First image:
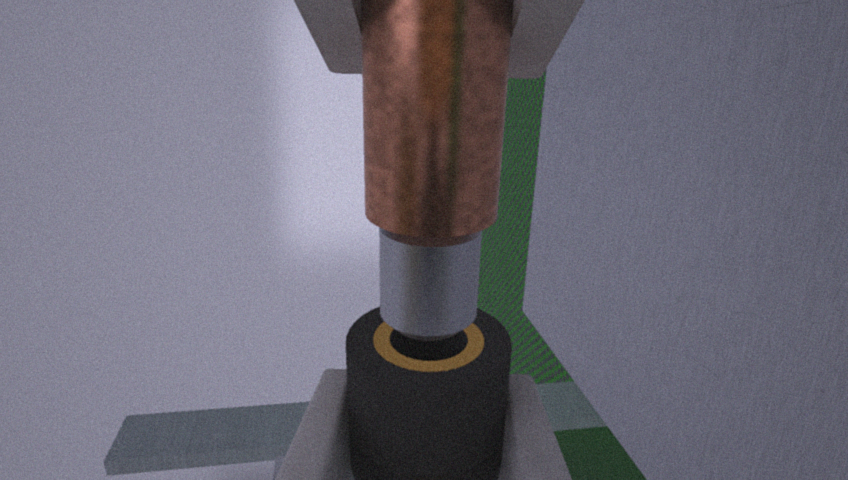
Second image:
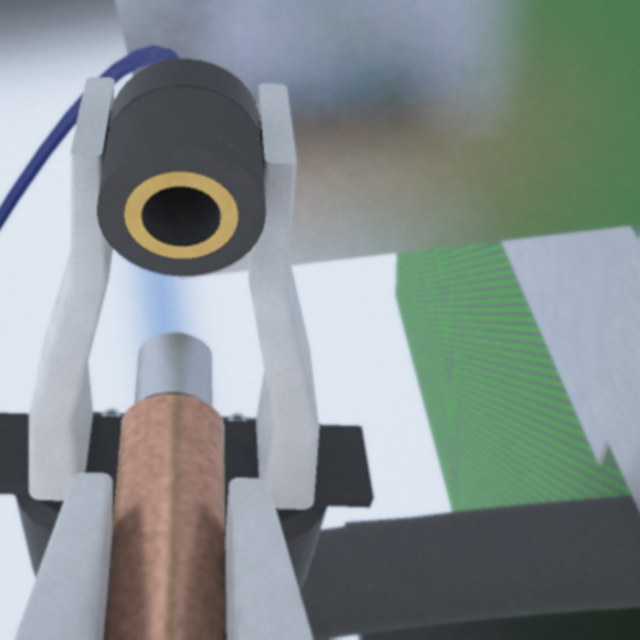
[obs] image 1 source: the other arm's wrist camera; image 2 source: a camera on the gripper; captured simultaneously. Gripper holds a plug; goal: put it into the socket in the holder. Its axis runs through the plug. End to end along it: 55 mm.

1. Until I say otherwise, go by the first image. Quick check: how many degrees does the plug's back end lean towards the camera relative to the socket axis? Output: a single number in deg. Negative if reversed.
0
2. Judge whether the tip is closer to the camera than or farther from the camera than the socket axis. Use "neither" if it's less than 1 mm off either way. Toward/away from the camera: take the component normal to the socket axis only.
Closer
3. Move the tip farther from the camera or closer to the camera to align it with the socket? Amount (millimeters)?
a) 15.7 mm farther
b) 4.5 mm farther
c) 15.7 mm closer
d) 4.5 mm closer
a
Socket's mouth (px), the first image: (428, 338)
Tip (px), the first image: (427, 322)
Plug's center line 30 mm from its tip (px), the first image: (435, 59)
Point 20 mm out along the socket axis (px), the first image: (431, 215)
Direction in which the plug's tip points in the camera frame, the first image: [-0.02, 0.92, 0.39]
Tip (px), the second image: (175, 348)
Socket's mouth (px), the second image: (181, 217)
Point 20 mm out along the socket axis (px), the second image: (177, 317)
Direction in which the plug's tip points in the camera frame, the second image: [0.02, -0.74, 0.67]
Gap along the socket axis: 12.4 mm
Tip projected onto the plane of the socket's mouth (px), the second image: (177, 290)
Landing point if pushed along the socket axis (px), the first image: (425, 406)
